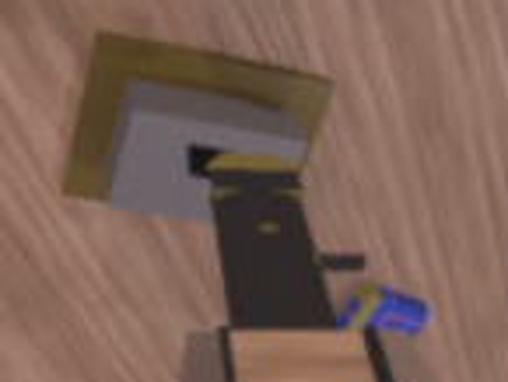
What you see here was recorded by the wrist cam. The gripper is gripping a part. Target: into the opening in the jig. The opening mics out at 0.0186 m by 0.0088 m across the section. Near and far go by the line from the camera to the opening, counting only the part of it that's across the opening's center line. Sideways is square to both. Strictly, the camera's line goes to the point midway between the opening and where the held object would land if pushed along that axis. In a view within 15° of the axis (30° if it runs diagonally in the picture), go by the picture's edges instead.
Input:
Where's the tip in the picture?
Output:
(247, 164)

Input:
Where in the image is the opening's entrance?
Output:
(220, 165)

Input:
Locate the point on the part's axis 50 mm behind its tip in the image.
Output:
(283, 320)

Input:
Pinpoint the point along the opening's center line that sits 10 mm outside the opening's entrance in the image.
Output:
(227, 186)

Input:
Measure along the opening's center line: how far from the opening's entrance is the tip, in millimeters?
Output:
21.1 mm

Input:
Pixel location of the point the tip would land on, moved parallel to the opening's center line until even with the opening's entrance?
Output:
(229, 119)

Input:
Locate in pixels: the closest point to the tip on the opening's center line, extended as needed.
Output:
(235, 212)

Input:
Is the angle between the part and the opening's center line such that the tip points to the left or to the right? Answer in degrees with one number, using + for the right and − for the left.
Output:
4

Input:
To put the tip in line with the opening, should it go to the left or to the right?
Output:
left

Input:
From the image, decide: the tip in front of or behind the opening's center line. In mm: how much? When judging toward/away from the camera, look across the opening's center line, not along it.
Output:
in front, 11.1 mm

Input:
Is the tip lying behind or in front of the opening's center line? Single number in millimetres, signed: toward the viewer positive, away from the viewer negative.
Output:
11.1

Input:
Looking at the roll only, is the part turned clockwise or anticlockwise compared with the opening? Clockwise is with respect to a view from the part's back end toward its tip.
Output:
anticlockwise

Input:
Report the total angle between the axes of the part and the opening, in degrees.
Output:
4 deg
